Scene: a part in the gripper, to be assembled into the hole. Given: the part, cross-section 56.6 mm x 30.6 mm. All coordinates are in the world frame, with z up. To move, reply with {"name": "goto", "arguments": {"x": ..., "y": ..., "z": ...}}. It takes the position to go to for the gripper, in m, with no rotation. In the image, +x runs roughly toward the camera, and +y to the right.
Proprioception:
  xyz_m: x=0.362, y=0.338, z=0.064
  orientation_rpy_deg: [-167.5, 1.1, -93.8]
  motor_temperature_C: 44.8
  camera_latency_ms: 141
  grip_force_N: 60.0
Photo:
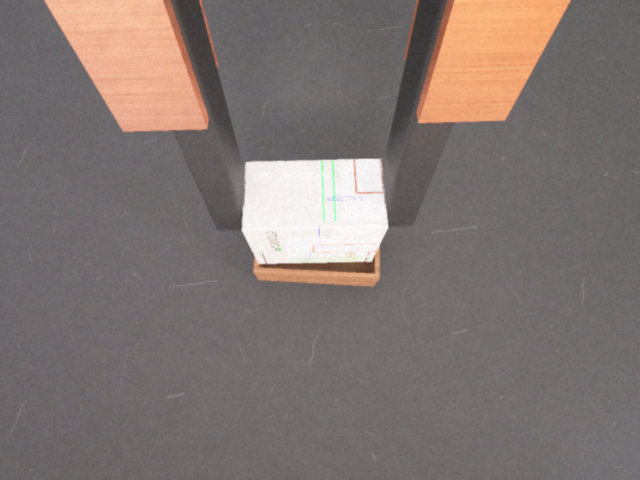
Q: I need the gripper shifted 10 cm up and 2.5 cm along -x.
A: {"name": "goto", "arguments": {"x": 0.337, "y": 0.338, "z": 0.164}}

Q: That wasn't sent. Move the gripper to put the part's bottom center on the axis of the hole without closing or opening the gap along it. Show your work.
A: Now at x=0.362, y=0.338, z=0.064
Move by x=0.000, y=0.002, z=0.000
x: 0.362 + 0.000 = 0.362
y: 0.338 + 0.002 = 0.340
z: 0.064 + 0.000 = 0.064
So: {"name": "goto", "arguments": {"x": 0.362, "y": 0.340, "z": 0.064}}
